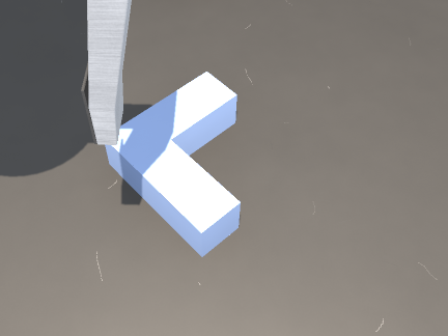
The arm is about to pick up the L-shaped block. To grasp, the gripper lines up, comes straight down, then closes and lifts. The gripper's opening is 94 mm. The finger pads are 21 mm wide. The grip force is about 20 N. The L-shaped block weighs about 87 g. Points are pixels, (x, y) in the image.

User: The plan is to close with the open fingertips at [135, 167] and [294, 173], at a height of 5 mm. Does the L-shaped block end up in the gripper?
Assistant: No
